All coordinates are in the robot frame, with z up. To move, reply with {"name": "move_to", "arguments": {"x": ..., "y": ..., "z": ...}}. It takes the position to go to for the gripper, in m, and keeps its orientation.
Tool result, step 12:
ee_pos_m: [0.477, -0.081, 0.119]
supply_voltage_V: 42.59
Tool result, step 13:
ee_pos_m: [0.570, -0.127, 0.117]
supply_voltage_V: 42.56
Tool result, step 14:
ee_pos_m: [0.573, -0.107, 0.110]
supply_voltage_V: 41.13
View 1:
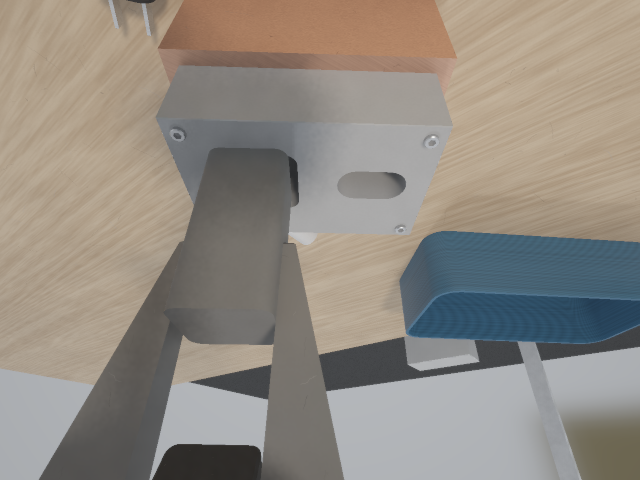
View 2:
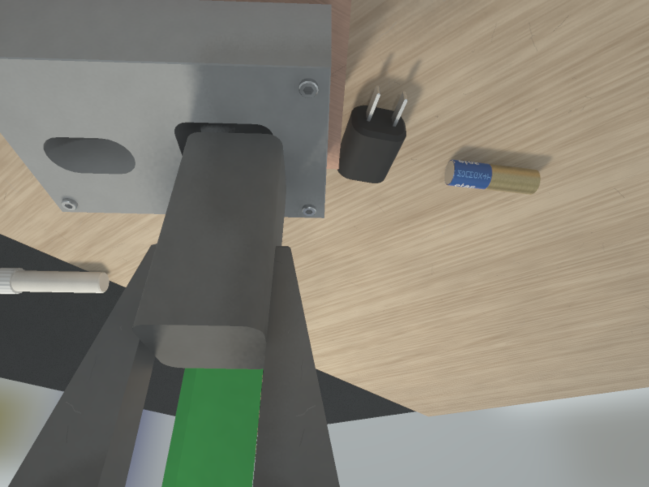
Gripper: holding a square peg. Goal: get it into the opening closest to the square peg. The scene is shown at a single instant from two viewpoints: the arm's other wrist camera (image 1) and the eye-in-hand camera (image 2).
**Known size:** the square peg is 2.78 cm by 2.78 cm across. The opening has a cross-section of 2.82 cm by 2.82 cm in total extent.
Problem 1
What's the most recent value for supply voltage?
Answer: 41.13 V
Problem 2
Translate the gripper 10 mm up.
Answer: {"name": "move_to", "arguments": {"x": 0.573, "y": -0.107, "z": 0.120}}
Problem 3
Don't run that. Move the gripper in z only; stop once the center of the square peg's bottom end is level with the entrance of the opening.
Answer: {"name": "move_to", "arguments": {"x": 0.573, "y": -0.107, "z": 0.110}}
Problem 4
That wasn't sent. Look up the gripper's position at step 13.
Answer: [0.570, -0.127, 0.117]
